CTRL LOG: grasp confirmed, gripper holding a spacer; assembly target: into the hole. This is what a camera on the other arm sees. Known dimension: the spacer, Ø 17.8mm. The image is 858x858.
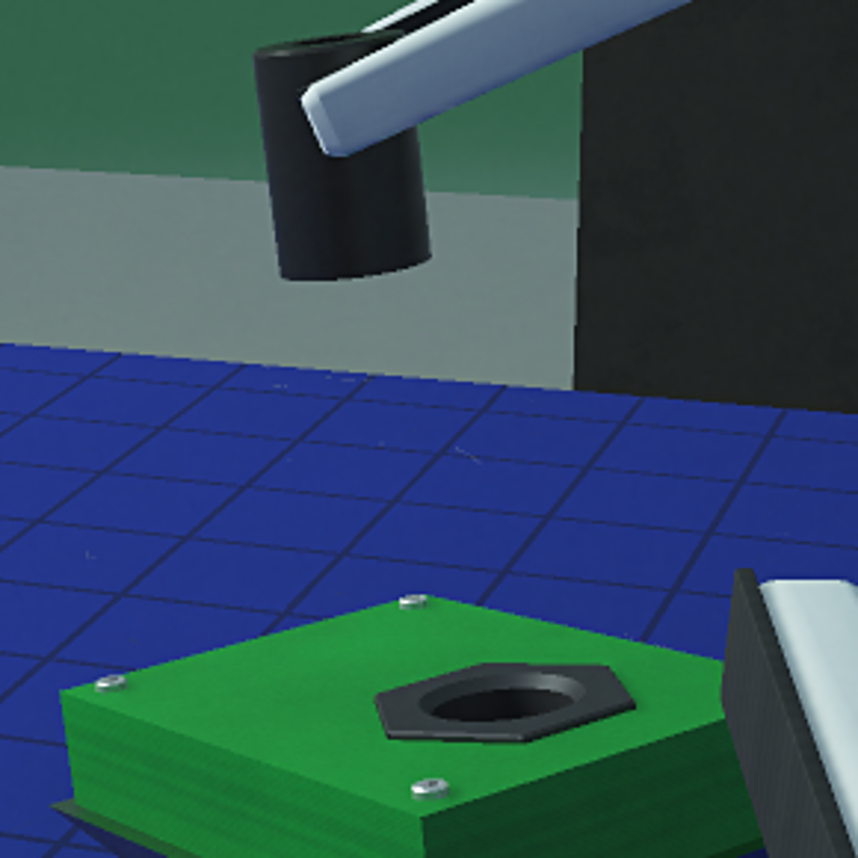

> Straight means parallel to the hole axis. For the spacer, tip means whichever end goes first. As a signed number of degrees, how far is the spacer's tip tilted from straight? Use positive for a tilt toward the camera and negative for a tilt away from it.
-3°
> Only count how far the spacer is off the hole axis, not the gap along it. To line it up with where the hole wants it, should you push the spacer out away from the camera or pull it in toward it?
Push out
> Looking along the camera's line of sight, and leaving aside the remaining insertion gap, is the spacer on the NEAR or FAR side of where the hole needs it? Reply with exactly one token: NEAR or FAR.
NEAR
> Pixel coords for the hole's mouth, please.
(501, 696)
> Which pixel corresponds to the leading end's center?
(355, 266)
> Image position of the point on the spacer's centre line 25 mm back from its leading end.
(329, 44)
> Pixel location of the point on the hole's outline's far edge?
(498, 677)
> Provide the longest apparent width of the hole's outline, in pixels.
143 px
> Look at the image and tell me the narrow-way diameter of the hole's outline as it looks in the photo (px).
39 px
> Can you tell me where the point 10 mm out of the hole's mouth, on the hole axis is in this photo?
(494, 621)
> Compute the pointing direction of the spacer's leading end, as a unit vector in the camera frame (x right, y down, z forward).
[0.13, 0.93, 0.34]
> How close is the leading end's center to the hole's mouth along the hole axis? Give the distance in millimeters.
58.1 mm
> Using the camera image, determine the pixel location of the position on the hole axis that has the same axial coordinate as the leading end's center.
(460, 240)
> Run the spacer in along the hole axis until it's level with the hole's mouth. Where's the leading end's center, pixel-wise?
(404, 742)
